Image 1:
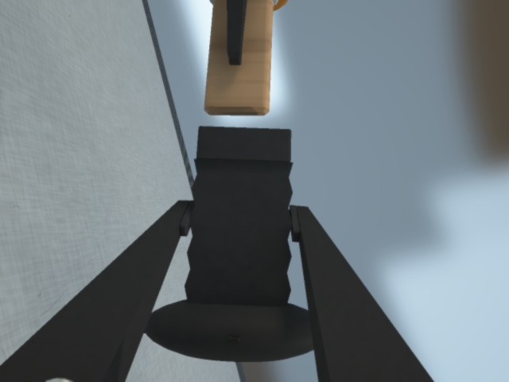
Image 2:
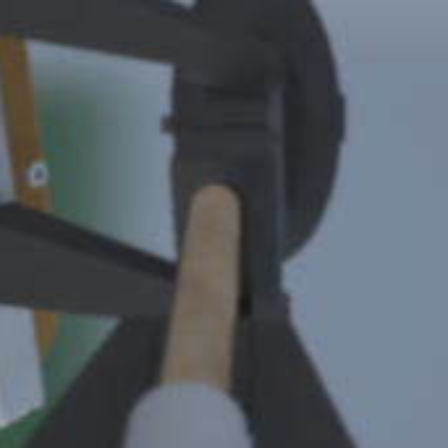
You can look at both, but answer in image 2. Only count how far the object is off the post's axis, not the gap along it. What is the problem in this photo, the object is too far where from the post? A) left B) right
B
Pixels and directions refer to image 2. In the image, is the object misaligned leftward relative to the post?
No
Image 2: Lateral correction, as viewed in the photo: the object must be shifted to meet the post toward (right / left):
Left
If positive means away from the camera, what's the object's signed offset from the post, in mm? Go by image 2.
+3 mm
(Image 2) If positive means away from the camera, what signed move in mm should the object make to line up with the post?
-3 mm
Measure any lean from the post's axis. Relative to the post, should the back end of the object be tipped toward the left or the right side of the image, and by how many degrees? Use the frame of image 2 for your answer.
Toward the left side, 3 degrees
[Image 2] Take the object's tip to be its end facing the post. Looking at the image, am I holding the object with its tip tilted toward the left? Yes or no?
Yes
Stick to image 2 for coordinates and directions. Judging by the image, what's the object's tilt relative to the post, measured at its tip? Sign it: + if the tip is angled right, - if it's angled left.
-3°
